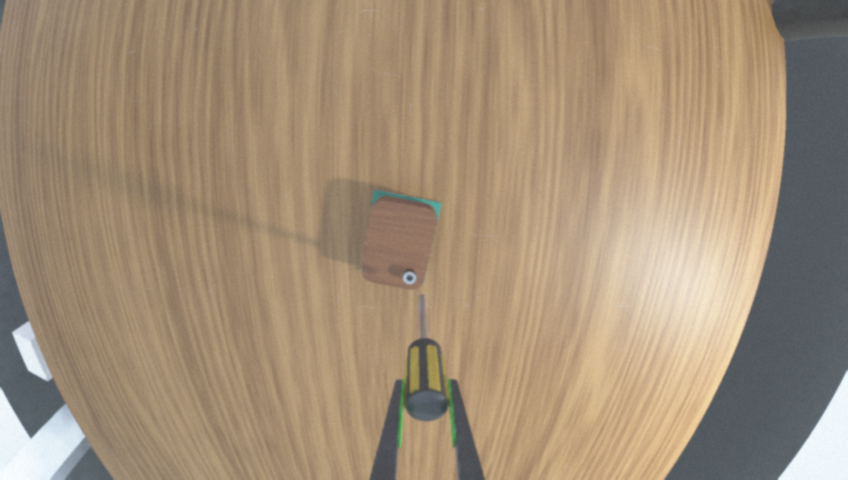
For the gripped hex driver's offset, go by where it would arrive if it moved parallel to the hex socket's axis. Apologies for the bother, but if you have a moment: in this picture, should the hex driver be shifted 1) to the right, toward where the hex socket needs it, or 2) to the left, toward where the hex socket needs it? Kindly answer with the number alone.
2
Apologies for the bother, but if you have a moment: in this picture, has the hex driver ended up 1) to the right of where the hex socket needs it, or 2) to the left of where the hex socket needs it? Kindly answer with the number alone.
1
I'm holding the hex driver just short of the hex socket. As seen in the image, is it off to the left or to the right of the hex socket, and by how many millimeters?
To the right, 8.5 mm
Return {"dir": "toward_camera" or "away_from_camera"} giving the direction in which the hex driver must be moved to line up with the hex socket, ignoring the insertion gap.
{"dir": "toward_camera"}
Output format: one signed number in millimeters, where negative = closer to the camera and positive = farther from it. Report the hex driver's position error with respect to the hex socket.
7.3
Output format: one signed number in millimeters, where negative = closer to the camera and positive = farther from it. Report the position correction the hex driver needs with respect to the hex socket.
-7.3
